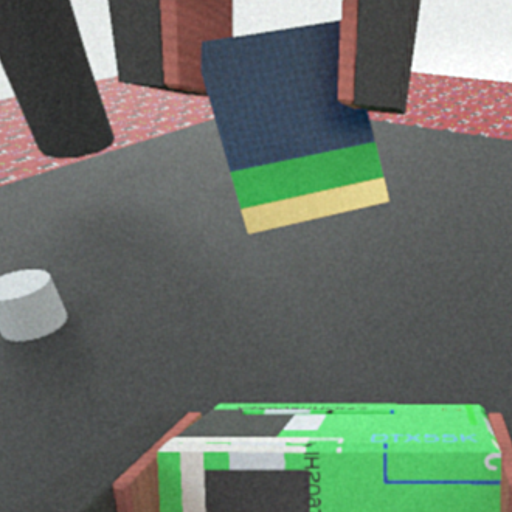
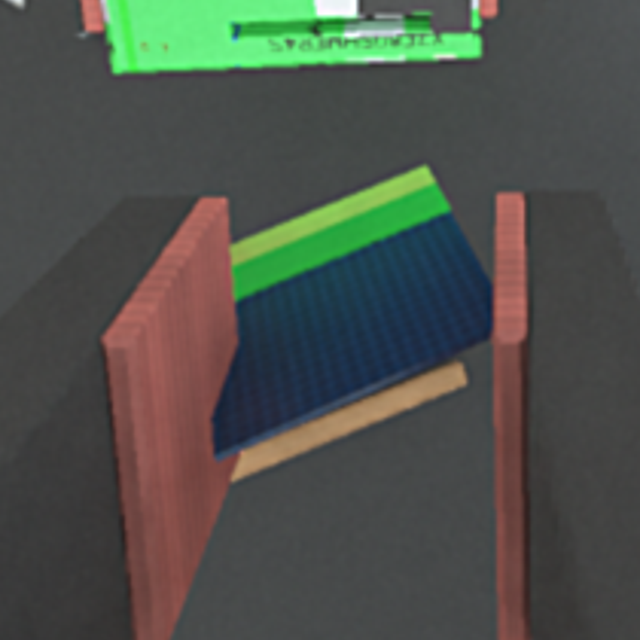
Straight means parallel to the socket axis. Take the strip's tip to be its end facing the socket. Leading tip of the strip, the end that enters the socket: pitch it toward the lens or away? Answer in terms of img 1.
Toward the lens
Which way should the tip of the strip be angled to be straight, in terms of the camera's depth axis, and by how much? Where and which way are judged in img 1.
Toward the camera, 5.5°
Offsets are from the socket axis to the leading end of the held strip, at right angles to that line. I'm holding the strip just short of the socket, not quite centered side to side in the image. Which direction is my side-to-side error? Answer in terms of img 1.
Rightward.
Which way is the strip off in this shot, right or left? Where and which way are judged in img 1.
It's off to the right.
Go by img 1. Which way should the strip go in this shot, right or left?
It should go left.
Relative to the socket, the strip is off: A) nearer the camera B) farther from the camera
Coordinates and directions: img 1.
B
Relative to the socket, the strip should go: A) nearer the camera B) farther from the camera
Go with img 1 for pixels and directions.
A
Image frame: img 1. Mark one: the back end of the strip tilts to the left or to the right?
left
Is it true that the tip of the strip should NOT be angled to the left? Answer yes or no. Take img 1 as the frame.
no
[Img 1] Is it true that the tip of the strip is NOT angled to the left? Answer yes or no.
yes
